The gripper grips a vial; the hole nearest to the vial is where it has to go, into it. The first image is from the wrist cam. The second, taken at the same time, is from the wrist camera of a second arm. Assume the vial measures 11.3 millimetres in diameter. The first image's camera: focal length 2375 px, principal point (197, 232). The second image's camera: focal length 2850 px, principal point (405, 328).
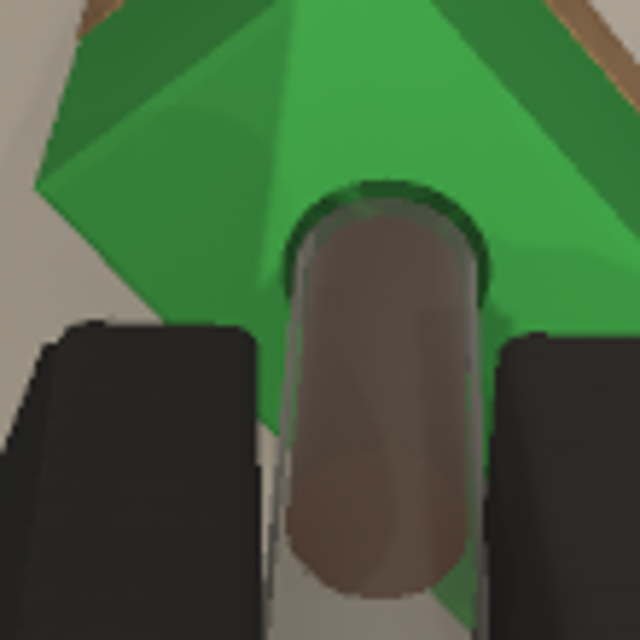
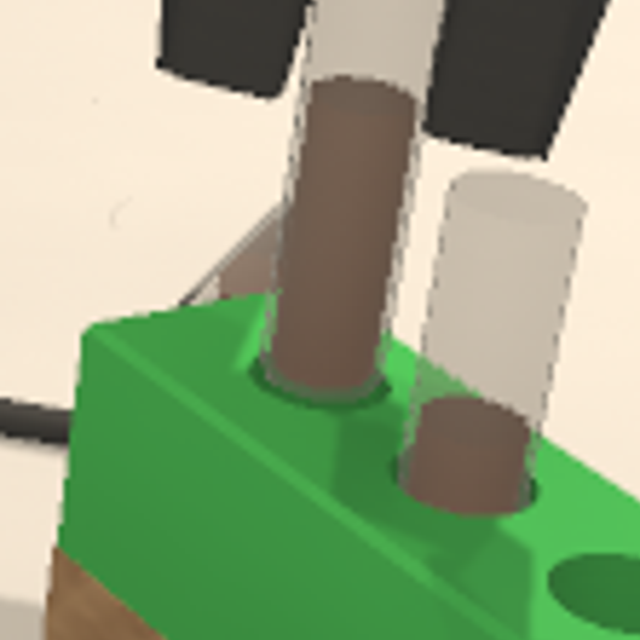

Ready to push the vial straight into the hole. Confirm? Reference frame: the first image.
Yes. It's lined up and straight, so guide it straight in.
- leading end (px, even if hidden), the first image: (385, 270)
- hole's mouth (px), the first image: (385, 271)
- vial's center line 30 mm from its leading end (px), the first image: (376, 560)
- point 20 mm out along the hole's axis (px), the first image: (380, 452)
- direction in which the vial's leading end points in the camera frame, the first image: [0.09, -0.48, 0.87]
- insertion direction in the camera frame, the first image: [0.08, -0.48, 0.87]
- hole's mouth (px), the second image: (319, 378)
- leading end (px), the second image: (320, 375)
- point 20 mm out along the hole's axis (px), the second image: (352, 173)
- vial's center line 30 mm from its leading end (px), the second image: (369, 63)
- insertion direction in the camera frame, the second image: [-0.16, 0.90, 0.41]
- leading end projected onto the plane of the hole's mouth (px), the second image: (319, 377)
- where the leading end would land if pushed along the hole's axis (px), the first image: (385, 269)
